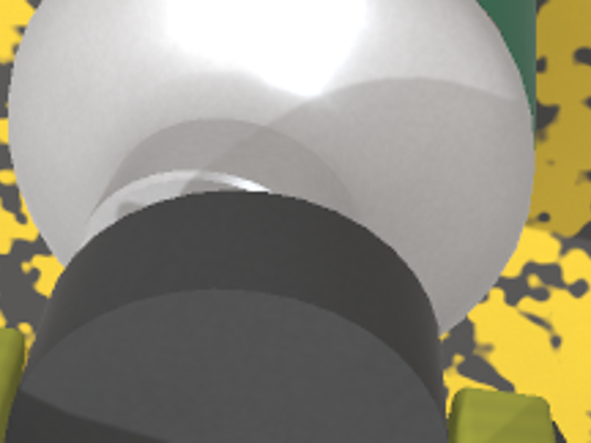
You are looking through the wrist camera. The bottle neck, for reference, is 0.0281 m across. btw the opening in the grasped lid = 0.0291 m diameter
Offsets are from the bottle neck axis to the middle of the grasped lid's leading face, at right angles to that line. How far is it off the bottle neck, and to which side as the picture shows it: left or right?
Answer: 4.5 mm to the right
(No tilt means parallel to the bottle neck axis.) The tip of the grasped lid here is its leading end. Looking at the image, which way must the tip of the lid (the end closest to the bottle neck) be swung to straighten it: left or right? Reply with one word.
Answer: right
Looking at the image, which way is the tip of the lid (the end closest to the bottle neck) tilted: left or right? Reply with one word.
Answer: left
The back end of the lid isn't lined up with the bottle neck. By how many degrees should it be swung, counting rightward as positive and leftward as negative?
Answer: -8°
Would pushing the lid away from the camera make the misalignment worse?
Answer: No
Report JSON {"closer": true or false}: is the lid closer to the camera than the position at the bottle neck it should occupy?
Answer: {"closer": true}
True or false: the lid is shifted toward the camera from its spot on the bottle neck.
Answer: True
